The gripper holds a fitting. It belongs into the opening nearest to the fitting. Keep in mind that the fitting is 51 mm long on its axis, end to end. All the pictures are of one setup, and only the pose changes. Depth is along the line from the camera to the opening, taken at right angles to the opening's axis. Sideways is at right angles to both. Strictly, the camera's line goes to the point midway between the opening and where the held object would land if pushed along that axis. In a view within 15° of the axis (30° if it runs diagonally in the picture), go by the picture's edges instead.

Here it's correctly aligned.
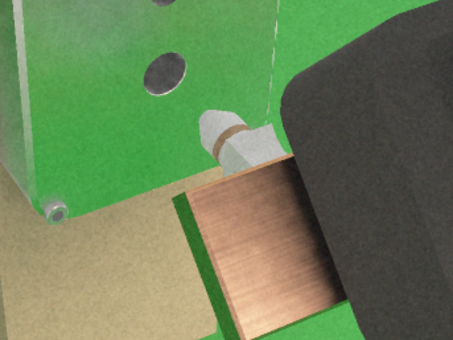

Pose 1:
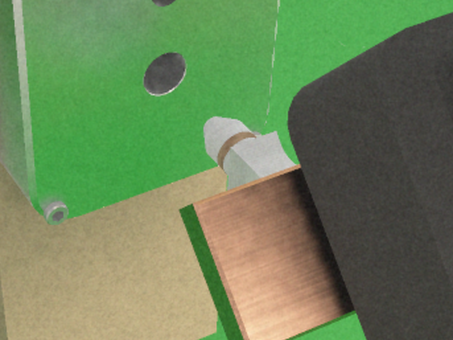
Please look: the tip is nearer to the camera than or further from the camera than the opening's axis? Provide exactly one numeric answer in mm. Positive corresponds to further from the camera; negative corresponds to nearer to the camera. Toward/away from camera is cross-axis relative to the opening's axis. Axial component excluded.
1
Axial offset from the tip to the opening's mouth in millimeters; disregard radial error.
20 mm

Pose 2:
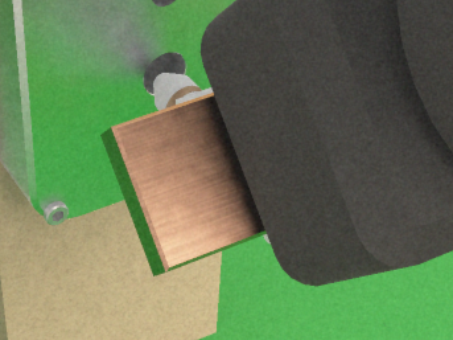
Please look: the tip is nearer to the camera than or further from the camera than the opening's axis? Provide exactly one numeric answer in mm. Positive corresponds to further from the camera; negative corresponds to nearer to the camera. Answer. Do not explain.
-2
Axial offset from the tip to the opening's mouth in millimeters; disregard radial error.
3 mm

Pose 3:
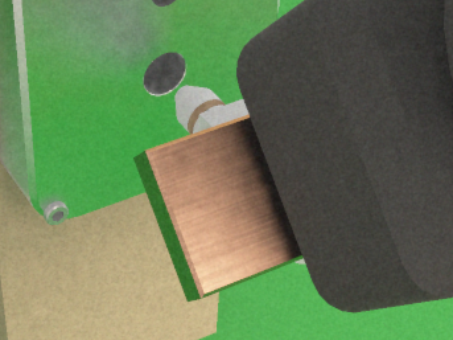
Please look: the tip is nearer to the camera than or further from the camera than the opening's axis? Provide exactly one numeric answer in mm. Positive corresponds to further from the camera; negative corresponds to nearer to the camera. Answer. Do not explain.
0
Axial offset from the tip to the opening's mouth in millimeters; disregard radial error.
9 mm

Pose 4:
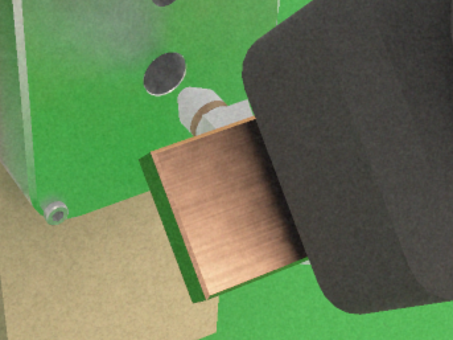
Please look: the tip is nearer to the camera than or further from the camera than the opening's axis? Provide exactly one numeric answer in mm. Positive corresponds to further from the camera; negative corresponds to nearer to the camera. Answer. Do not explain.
0
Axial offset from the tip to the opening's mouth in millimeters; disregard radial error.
9 mm

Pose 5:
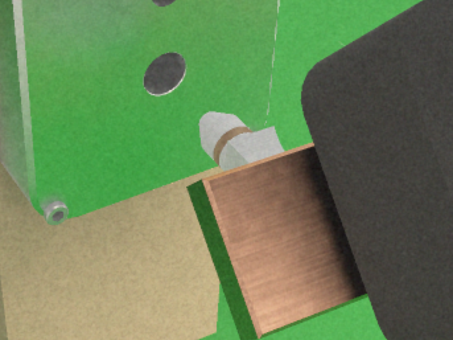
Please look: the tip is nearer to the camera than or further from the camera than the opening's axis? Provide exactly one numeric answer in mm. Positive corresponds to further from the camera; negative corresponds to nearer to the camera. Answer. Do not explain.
-2
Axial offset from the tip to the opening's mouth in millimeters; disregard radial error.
21 mm

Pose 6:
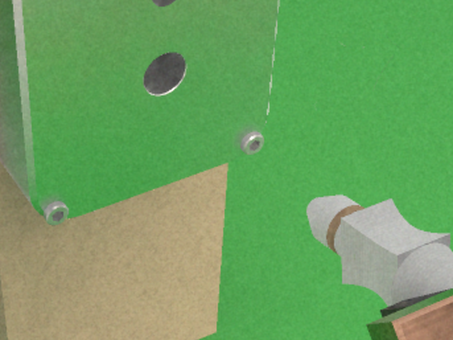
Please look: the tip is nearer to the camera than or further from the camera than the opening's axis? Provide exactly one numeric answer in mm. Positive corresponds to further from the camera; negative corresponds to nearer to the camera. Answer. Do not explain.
-3
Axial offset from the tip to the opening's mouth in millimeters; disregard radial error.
57 mm

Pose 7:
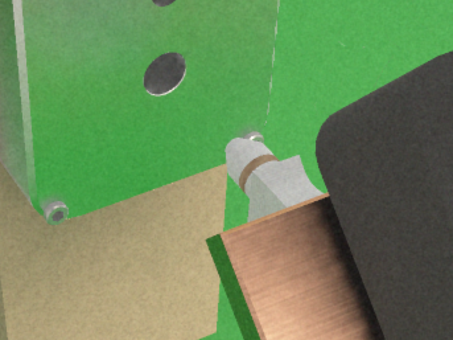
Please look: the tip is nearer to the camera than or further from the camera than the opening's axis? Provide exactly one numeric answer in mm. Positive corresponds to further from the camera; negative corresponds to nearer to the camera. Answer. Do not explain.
4
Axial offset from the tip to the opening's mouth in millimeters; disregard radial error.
26 mm
